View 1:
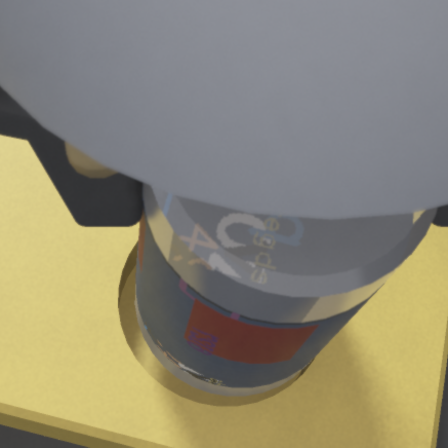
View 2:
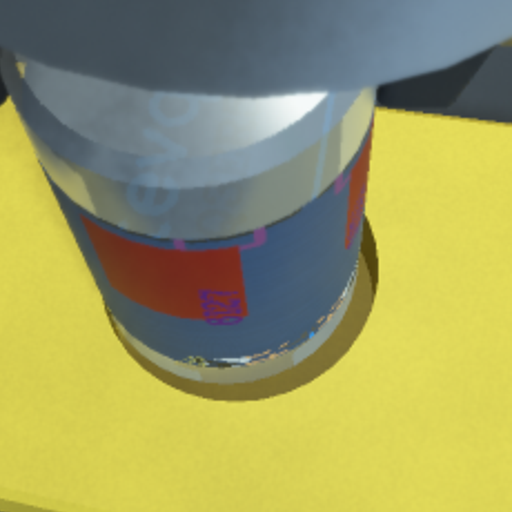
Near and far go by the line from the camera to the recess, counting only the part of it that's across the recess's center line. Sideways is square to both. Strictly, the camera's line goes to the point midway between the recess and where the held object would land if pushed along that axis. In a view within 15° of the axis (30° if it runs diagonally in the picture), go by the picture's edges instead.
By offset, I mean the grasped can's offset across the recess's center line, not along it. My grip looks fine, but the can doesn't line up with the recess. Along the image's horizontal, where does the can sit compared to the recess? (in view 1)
To the right of it.

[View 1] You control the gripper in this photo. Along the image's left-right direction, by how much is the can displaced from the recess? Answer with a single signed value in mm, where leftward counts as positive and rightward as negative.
-1 mm
